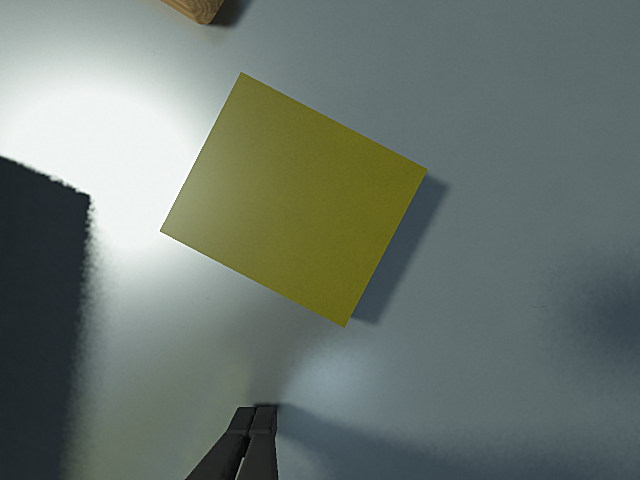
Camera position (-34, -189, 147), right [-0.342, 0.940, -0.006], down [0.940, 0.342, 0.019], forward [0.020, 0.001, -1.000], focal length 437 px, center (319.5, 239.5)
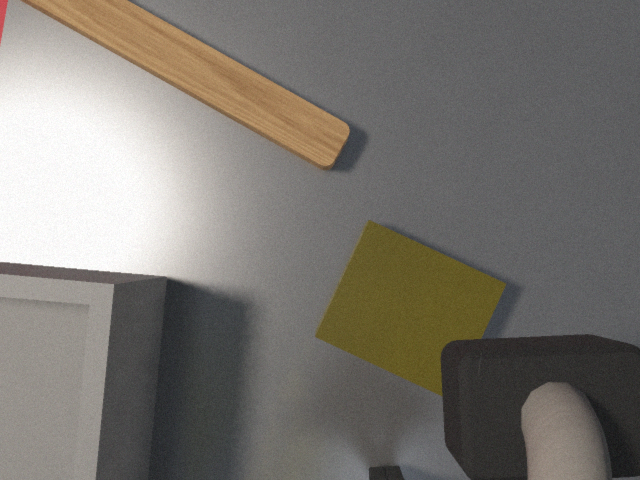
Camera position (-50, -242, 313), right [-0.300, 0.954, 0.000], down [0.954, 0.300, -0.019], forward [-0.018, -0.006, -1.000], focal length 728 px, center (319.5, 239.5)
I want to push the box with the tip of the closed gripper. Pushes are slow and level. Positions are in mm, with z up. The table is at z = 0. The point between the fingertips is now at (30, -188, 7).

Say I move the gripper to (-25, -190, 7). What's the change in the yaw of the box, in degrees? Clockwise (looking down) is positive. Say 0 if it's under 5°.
-15
